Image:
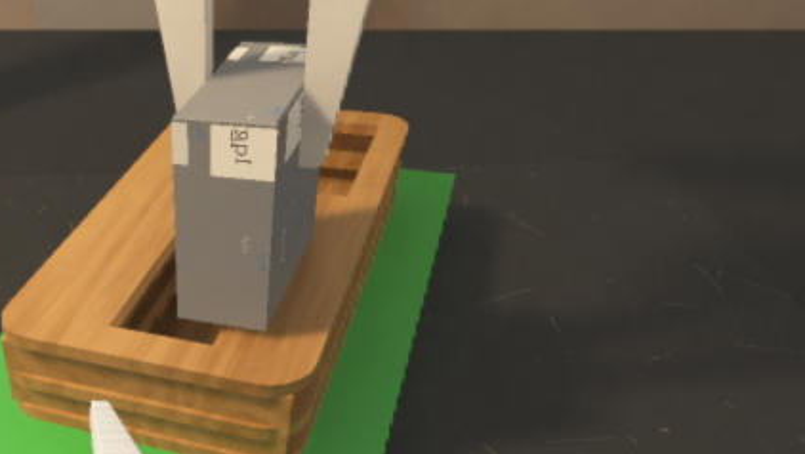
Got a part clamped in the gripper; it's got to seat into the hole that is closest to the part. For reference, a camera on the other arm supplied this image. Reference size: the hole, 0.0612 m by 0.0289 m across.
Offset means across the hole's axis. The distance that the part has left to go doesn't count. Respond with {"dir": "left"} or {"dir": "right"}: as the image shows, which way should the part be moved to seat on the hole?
{"dir": "left"}

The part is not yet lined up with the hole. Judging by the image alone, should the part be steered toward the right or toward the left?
Toward the left
